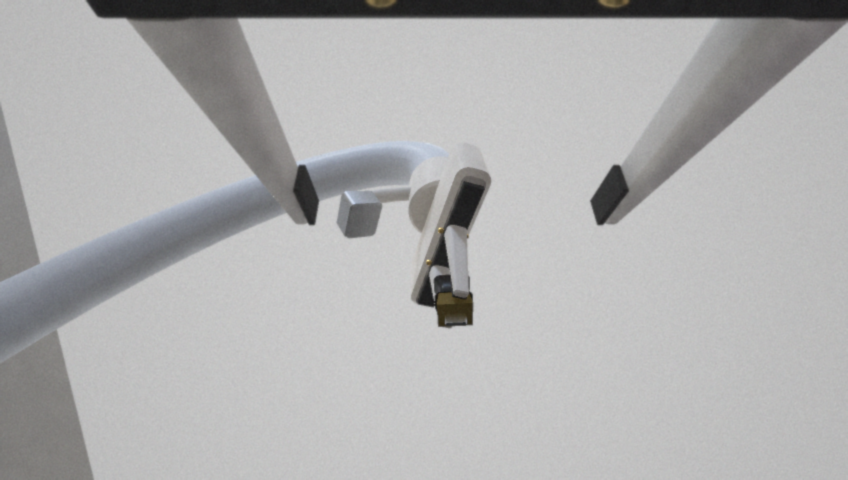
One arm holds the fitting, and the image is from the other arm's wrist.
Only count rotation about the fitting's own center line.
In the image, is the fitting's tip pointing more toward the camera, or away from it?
toward
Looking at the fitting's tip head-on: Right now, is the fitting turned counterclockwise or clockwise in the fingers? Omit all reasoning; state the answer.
counterclockwise
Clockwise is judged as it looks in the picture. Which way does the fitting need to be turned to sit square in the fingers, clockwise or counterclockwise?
clockwise
